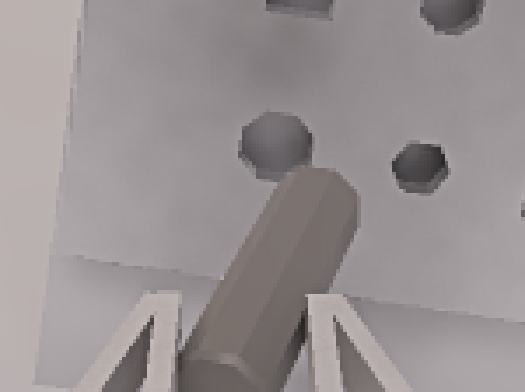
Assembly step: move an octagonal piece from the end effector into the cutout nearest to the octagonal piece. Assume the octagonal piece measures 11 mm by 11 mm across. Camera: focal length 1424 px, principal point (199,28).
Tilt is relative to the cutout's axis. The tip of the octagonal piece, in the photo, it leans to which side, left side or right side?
right

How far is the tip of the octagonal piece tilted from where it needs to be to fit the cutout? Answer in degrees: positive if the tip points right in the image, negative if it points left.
+19°

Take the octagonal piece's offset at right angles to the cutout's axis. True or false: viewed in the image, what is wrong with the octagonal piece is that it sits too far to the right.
True

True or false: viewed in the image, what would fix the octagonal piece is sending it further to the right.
False

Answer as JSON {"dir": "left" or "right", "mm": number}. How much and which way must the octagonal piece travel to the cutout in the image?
{"dir": "left", "mm": 5.5}

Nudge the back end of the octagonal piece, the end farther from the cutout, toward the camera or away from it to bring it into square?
Toward the camera

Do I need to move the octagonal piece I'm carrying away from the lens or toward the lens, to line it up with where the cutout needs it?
I need to move it away from the lens.

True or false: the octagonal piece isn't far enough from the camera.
True

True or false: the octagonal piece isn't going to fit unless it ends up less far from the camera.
False
